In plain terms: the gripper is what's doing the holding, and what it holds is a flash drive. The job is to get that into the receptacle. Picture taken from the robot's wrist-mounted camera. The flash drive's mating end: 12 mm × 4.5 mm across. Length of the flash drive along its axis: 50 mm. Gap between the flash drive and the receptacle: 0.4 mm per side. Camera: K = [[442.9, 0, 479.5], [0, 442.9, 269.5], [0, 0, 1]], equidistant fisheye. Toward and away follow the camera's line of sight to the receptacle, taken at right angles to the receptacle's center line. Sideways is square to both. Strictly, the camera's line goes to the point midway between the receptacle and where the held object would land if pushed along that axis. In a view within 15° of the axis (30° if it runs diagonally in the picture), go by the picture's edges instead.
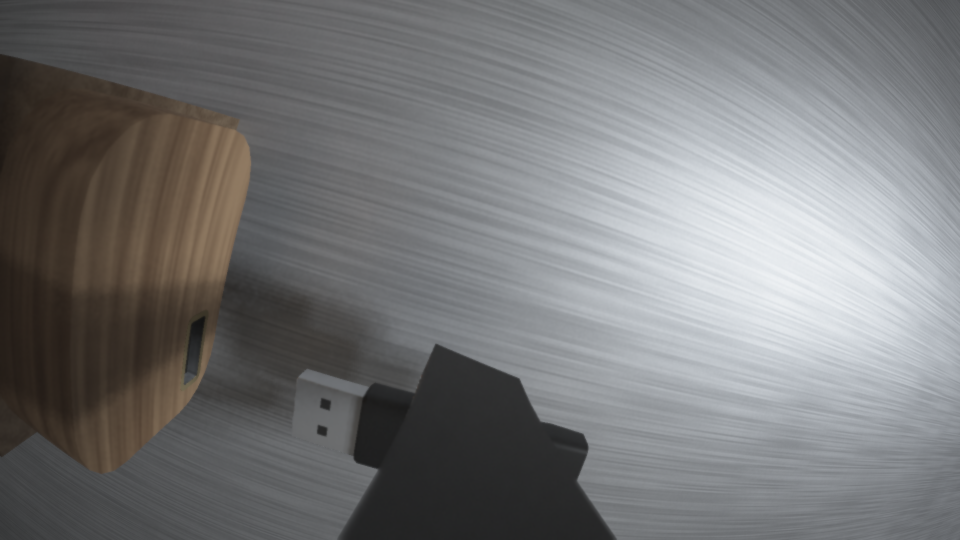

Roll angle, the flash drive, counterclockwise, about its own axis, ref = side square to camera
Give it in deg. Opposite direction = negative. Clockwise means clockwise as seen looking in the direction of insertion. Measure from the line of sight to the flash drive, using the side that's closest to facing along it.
+30

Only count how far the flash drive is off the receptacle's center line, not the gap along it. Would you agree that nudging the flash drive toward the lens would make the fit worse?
No

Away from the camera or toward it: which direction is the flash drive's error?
Away from the camera.

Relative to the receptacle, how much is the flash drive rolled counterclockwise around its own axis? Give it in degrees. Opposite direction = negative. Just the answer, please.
-1

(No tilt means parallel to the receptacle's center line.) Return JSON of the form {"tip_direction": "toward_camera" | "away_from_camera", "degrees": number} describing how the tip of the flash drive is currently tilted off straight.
{"tip_direction": "away_from_camera", "degrees": 8}

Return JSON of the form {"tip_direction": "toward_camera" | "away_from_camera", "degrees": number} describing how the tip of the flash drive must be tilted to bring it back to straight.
{"tip_direction": "toward_camera", "degrees": 8}

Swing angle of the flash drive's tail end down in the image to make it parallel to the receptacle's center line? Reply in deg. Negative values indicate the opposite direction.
+3

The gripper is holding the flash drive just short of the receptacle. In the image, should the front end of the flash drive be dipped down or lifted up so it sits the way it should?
up

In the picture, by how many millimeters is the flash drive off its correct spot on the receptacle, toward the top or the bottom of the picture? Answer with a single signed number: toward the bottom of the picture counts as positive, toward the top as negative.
+1.1 mm

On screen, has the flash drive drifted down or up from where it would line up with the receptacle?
Down
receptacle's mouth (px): (193, 350)
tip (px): (298, 402)
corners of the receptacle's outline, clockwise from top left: (190, 323), (205, 314), (196, 375), (183, 386)
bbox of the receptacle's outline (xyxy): [183, 314, 205, 386]
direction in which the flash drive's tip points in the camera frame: [-0.97, -0.24, -0.02]
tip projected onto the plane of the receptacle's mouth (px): (195, 358)
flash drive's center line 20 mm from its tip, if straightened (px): (405, 440)
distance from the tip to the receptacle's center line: 2.5 mm
